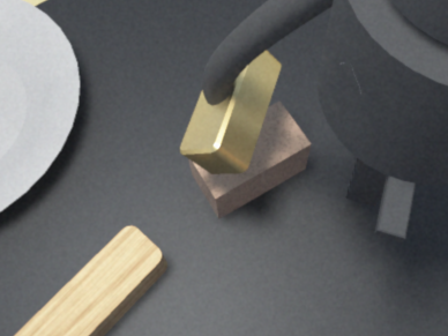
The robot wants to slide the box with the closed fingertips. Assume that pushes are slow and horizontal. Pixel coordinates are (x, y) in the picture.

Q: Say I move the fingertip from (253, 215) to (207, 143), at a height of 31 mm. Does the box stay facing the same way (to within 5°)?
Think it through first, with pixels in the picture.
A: In the picture, it goes mostly up.
The center of mass is at (249, 160). Projected to the push's height, it's at (249, 151).
The push's line passes left of the center of mass.
Pushing up, left of the center of mass, turns it clockwise.
Answer: No
